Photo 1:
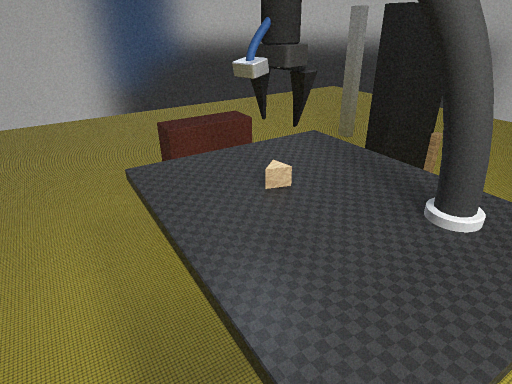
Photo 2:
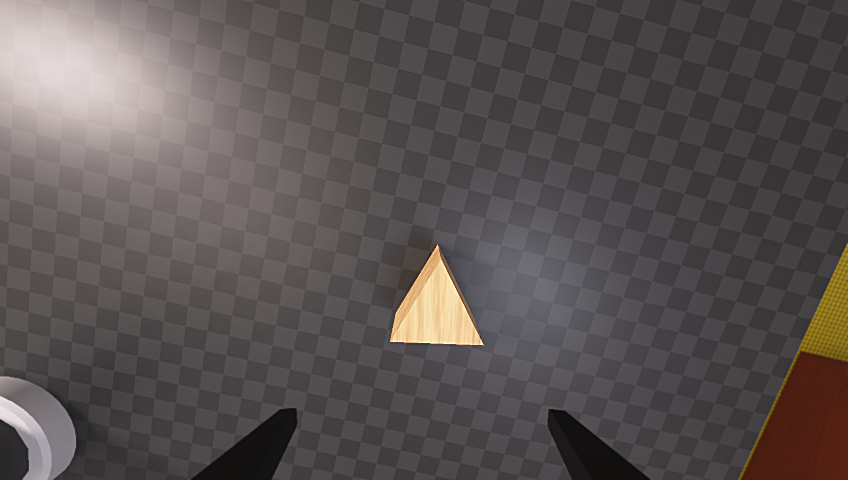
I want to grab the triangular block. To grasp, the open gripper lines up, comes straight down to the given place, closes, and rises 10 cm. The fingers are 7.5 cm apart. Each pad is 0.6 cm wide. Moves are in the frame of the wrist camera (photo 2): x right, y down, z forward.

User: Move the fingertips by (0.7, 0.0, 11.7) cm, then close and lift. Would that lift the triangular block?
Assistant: Yes
